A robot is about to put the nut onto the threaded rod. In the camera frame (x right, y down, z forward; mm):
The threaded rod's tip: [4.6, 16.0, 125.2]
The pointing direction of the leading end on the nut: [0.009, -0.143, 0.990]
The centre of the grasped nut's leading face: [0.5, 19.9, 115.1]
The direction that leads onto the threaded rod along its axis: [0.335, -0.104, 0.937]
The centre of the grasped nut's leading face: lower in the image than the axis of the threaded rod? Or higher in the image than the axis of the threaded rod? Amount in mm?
Lower, 3 mm
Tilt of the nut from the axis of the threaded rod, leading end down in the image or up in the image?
Up
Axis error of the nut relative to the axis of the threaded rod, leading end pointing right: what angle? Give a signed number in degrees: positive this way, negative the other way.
-19
